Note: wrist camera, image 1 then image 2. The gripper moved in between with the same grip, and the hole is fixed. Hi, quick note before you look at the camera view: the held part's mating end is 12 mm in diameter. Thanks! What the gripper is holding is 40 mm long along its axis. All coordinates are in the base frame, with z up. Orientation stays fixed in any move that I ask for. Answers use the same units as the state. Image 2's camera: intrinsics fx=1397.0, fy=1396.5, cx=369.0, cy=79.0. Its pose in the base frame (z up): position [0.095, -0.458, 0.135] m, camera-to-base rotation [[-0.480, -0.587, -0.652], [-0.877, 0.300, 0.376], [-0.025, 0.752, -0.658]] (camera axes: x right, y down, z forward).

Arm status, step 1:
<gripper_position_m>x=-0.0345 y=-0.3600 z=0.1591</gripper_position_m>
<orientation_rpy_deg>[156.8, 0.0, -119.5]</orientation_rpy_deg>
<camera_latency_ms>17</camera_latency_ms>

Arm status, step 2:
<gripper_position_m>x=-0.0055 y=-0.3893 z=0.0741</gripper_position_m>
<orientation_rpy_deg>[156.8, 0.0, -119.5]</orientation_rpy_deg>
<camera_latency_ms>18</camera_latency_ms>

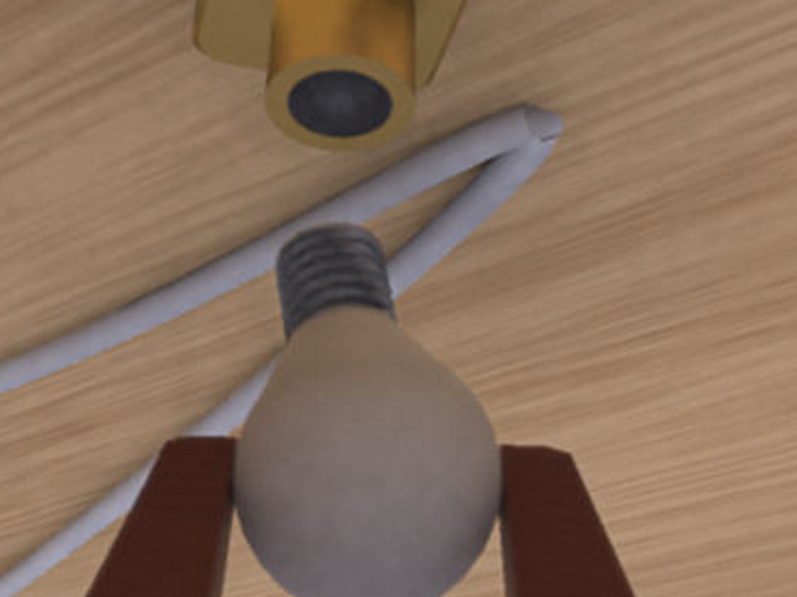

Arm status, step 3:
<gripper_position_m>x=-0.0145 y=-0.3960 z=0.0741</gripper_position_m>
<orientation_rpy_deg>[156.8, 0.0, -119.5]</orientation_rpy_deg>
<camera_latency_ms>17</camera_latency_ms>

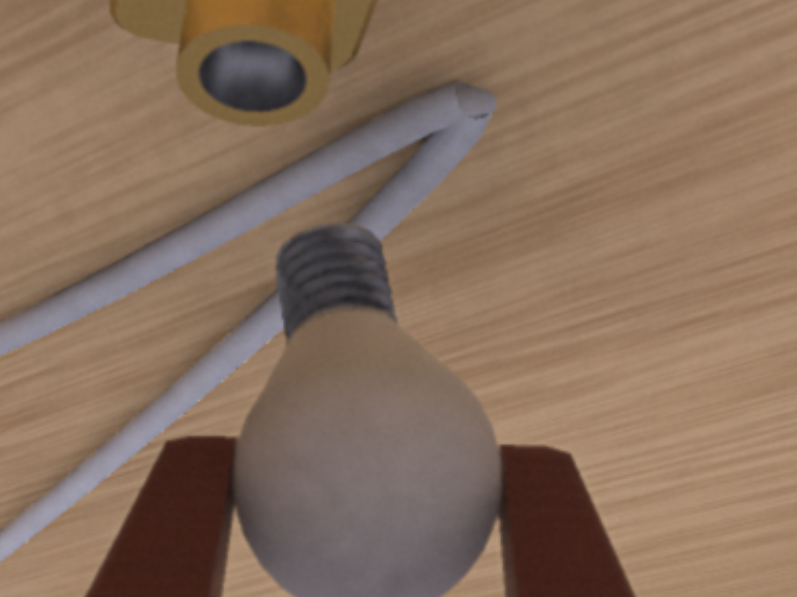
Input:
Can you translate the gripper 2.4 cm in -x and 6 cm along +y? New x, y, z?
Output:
x=-0.0385 y=-0.3360 z=0.0741

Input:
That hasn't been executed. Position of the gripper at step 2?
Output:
x=-0.0055 y=-0.3893 z=0.0741

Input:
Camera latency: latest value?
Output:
17 ms
